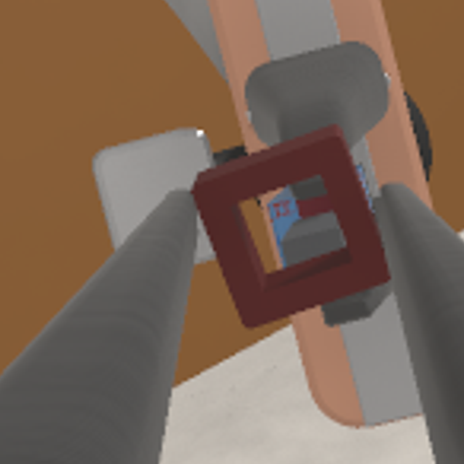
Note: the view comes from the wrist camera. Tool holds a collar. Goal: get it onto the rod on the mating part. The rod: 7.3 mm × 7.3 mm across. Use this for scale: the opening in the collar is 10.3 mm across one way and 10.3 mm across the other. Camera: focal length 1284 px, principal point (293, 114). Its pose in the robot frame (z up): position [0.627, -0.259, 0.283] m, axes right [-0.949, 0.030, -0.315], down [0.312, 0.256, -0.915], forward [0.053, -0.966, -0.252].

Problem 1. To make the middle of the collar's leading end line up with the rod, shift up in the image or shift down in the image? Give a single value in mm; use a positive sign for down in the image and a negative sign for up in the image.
+6.2
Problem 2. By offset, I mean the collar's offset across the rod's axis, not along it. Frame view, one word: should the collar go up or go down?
down
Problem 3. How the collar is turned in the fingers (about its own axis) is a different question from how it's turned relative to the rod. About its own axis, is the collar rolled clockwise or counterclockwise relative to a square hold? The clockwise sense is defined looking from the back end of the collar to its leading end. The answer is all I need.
Counterclockwise
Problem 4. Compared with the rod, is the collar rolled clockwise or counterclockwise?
Counterclockwise
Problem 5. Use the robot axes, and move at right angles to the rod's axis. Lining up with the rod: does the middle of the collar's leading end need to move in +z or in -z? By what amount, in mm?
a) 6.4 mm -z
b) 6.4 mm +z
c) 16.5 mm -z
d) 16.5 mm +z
a
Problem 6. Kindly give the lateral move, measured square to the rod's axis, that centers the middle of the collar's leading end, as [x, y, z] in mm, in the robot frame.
[-0.2, 1.8, -6.4]
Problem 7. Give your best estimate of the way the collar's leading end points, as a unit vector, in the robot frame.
[-0.03, -1.00, -0.08]
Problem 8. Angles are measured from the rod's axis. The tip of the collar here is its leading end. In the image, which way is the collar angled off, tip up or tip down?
Tip up
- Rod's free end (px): (316, 263)
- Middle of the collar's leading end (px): (293, 217)
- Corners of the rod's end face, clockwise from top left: (279, 241), (338, 226), (353, 286), (294, 300)
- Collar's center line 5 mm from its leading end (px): (292, 230)
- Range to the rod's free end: 15.5 cm
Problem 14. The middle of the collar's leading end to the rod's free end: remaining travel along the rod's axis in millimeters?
Unclear from nearly end-on: about 3 to 19 mm. A look from the side would settle it.
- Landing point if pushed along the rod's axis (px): (297, 211)
